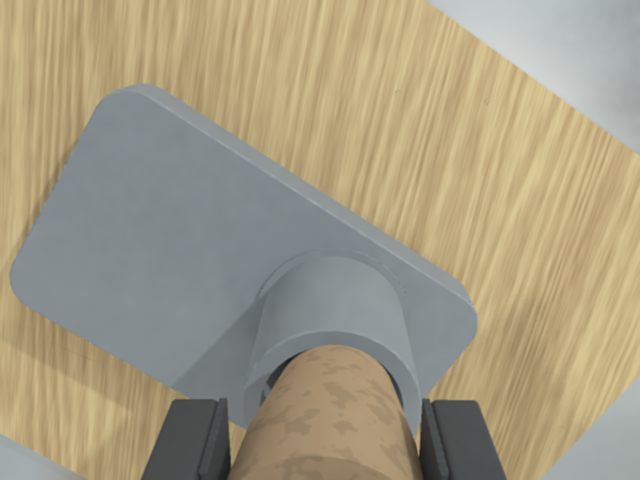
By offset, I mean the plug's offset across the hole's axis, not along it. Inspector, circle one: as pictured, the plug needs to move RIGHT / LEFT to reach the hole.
Left
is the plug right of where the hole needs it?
yes
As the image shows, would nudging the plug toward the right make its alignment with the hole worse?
Yes
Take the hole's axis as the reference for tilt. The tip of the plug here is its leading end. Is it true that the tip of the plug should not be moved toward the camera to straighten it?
No
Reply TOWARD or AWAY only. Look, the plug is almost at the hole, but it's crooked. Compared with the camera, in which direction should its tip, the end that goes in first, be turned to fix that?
TOWARD
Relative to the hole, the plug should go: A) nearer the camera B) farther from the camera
B
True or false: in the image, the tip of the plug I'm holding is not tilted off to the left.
True
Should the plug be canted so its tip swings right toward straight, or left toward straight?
Left
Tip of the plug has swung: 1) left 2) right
2
